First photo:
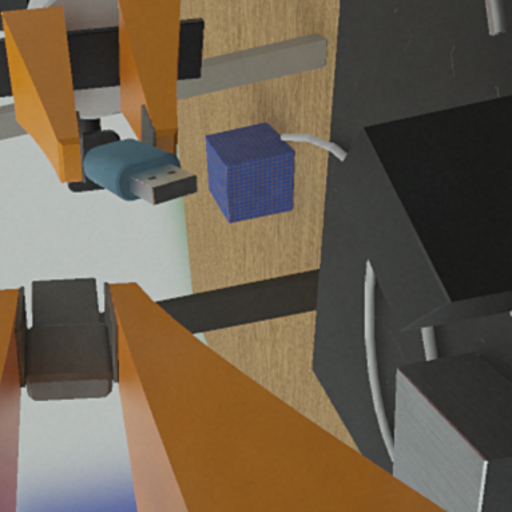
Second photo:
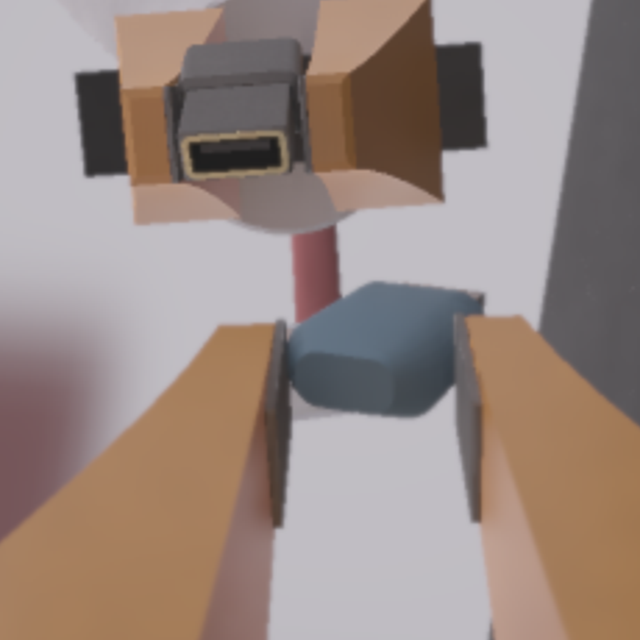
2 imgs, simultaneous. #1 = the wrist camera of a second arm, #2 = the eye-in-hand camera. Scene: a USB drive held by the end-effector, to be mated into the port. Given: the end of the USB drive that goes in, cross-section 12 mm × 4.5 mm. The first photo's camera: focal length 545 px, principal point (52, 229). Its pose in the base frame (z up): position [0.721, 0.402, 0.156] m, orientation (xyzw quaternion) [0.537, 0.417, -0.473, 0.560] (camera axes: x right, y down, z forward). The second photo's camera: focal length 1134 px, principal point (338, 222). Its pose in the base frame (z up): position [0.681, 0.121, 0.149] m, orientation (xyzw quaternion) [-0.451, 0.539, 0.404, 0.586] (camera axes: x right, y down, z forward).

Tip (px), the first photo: (175, 190)
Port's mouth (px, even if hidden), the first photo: (64, 287)
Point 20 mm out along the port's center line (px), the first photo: (60, 227)
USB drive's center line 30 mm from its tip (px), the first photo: (118, 162)
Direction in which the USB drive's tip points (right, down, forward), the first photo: [0.33, 0.33, -0.88]
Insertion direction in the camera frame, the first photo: [0.03, 0.74, -0.67]
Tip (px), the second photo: (442, 302)
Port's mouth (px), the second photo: (235, 154)
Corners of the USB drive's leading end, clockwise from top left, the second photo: (401, 281), (486, 291), (484, 323), (400, 313)
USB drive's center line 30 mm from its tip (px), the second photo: (371, 360)
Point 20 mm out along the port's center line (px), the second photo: (224, 237)
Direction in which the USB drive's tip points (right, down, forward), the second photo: [0.35, -0.15, 0.92]
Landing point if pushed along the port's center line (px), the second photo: (435, 249)
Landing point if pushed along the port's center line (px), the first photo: (186, 230)

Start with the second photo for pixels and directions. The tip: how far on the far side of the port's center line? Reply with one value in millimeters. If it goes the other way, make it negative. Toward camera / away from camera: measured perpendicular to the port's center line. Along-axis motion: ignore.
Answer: 17

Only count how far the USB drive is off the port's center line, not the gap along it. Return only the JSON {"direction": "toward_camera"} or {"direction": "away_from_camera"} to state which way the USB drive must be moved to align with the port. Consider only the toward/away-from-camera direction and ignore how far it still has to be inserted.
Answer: {"direction": "toward_camera"}

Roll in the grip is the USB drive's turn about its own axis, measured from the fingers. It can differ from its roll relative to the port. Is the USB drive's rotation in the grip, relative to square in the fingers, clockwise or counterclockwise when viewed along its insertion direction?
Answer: Clockwise

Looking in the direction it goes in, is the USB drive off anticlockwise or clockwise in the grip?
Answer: clockwise

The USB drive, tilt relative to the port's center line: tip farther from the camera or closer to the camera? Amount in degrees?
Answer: Farther, 25 deg

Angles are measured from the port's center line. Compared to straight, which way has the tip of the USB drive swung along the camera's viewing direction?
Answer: Away from the camera

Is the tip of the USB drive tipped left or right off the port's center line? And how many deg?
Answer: Right, 21 deg

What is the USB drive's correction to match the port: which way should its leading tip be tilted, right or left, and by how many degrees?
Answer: Left, 21 degrees
